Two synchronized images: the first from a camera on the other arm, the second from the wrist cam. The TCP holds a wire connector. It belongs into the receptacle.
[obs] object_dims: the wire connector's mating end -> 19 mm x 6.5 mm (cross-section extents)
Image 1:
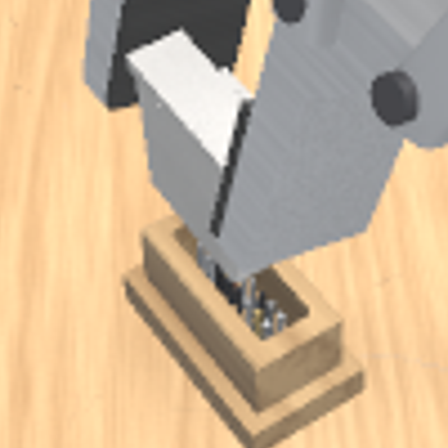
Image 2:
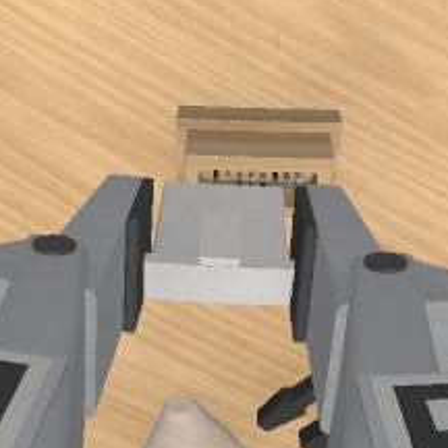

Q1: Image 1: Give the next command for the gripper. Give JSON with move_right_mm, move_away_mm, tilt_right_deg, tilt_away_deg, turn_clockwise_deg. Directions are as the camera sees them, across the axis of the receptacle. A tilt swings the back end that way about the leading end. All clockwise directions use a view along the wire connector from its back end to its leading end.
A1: {"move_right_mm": 2.7, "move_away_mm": -4.9, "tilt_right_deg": 2, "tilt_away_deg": 1, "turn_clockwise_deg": -1}
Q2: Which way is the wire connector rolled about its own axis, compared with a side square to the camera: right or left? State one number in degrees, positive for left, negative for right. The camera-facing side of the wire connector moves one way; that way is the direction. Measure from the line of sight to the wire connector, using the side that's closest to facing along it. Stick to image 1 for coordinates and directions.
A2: -28
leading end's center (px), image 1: x=214, y=219
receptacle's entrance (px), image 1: x=239, y=271
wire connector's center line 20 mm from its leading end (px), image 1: x=203, y=102
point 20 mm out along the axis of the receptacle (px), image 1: x=235, y=156
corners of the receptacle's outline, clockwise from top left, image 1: x=169, y=232, x=219, y=206, x=313, y=313, x=262, y=342
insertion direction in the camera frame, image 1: [-0.05, 0.70, 0.72]
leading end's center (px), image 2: x=222, y=199
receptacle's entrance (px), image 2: x=257, y=189
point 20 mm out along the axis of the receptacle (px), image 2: x=257, y=264
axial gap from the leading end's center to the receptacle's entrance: 3.9 mm
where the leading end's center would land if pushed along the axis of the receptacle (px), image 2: x=223, y=186
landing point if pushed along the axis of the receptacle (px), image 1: x=215, y=240
